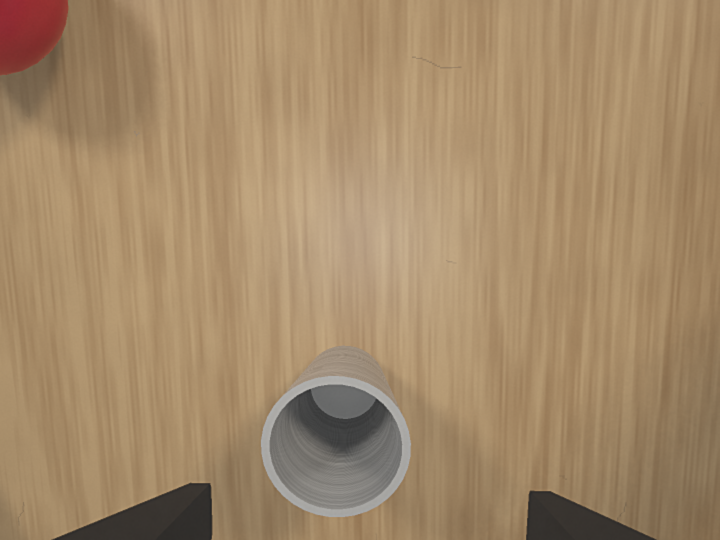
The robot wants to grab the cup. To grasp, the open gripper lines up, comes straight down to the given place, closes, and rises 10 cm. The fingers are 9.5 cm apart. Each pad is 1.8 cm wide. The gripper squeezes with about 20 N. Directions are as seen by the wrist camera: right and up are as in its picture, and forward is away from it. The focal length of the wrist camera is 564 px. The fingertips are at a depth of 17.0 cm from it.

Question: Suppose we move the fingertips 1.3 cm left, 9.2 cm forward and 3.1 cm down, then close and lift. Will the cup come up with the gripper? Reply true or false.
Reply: false
